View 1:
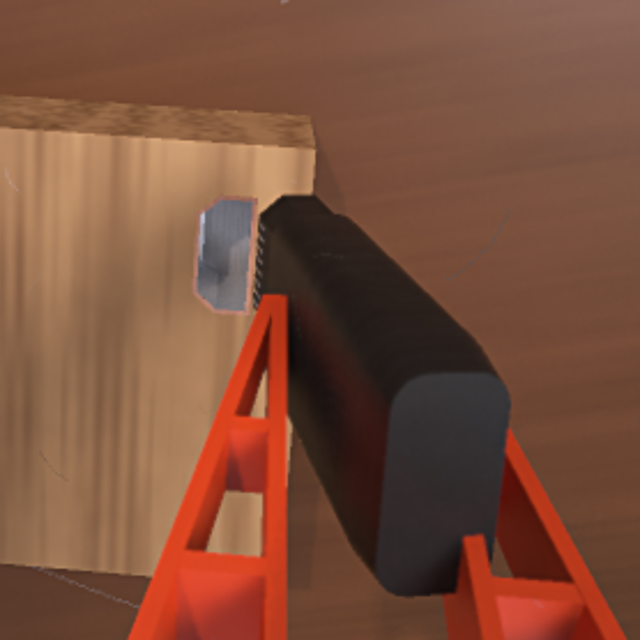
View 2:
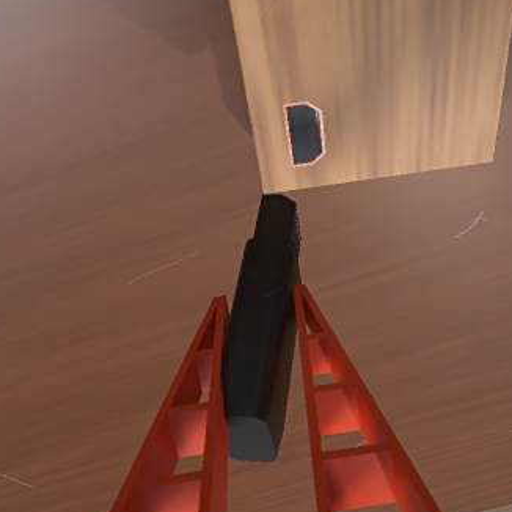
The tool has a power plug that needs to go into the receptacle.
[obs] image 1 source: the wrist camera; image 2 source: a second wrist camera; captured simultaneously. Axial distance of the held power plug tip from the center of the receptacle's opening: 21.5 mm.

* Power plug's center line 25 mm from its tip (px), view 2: (268, 304)
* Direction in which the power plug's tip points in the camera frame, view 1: [-0.17, -0.20, 0.97]
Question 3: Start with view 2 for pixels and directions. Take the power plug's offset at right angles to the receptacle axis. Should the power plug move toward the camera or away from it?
toward
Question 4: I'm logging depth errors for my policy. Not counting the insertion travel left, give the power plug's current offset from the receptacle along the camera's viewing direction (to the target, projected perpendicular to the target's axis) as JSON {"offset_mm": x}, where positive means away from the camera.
{"offset_mm": 8.7}
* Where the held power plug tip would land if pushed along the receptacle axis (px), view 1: (280, 208)
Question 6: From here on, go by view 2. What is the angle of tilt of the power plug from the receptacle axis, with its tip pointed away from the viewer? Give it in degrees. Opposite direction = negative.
-3.2
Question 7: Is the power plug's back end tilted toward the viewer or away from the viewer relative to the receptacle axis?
Away
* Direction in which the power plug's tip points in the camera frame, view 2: [0.10, -0.73, 0.68]
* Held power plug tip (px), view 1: (283, 259)
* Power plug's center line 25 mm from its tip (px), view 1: (335, 333)
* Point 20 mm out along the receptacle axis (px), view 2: (314, 184)
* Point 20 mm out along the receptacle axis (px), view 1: (217, 308)
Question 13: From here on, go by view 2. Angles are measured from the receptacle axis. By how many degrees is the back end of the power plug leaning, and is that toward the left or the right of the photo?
12.6°, toward the left.
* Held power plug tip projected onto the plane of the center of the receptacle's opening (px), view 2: (276, 164)
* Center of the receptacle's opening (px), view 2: (305, 134)
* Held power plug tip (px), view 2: (283, 219)
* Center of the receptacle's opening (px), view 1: (223, 255)
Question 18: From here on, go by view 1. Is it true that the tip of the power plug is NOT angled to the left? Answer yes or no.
no
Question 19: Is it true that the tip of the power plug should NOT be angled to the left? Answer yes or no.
yes
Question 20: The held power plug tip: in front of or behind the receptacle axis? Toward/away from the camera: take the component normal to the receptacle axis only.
In front
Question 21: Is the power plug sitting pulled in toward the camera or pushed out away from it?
Pulled in toward the camera, 8.6 mm.
